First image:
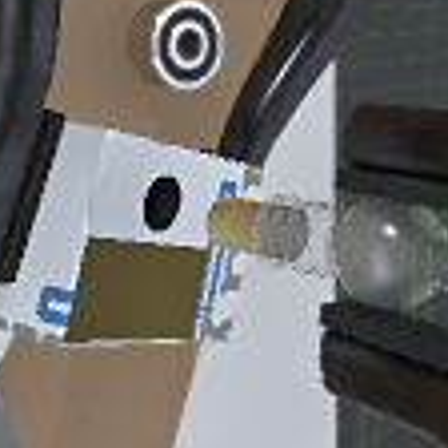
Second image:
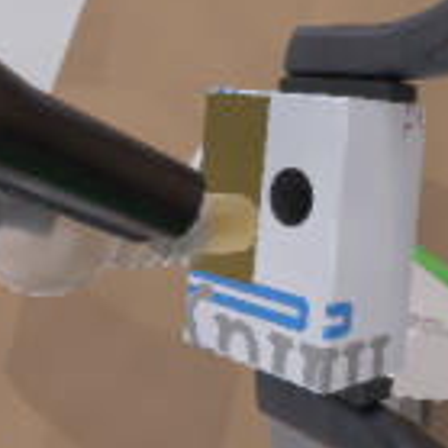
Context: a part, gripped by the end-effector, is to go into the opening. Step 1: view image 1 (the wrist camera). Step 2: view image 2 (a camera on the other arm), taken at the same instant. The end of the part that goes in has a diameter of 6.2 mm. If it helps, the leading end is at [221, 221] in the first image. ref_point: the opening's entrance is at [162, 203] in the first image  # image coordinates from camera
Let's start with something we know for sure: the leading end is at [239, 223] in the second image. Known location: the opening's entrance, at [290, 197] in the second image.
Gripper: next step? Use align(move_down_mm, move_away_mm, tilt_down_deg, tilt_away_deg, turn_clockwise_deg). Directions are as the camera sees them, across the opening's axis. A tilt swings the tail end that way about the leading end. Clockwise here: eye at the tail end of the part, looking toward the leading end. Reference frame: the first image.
align(-0.7, -2.9, 1, 3, 0)
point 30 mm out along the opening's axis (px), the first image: [379, 248]
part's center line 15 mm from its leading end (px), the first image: [324, 239]
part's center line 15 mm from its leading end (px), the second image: [129, 221]
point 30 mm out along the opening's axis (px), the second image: [58, 203]
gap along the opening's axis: 7 mm
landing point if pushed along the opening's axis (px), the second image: [283, 220]
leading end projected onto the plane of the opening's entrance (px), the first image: [175, 211]
